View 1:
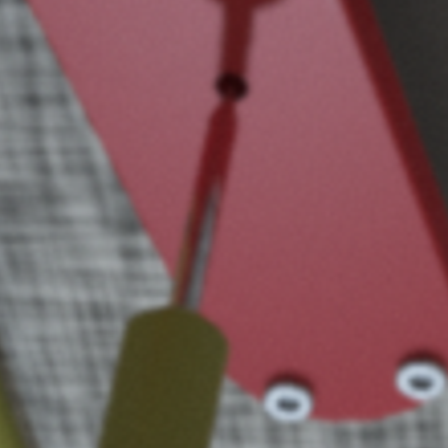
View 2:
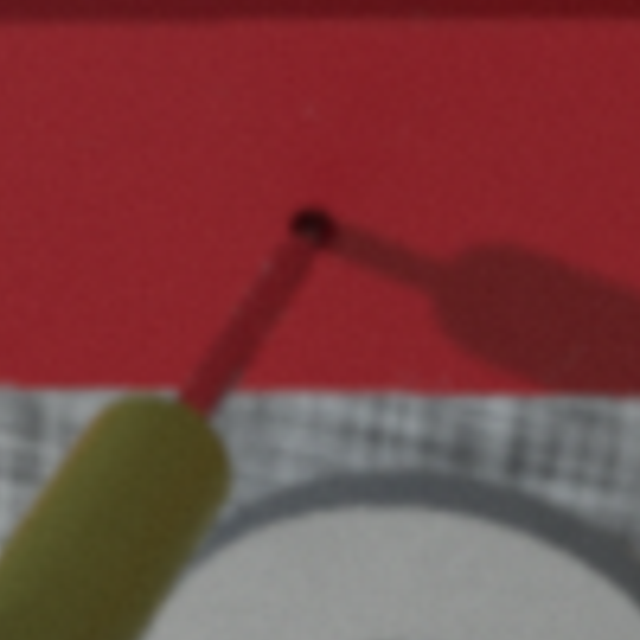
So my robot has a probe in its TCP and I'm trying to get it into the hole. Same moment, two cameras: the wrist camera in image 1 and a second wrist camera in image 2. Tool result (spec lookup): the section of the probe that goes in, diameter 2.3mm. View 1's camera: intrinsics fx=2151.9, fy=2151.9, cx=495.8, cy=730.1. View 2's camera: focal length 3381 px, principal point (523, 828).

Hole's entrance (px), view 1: (231, 86)
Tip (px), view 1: (230, 88)
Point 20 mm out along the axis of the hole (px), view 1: (201, 263)
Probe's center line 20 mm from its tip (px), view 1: (188, 286)
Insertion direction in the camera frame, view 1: [0.04, -0.82, 0.58]
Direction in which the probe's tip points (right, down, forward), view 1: [0.10, -0.87, 0.48]
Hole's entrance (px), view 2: (314, 229)
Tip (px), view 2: (313, 230)
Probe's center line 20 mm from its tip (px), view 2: (193, 410)
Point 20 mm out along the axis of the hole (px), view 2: (235, 439)
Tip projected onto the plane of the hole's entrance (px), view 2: (313, 229)
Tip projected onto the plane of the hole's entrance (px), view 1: (231, 87)
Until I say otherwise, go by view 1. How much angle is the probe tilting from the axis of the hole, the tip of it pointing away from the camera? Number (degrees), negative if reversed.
-7.1
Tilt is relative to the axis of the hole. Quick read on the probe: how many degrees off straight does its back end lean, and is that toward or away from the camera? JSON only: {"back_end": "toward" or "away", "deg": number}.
{"back_end": "away", "deg": 7.1}
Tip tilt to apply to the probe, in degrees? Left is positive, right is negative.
+1.7°
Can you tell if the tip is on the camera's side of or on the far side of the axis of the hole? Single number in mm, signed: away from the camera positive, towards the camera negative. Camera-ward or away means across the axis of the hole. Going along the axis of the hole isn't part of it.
0.0
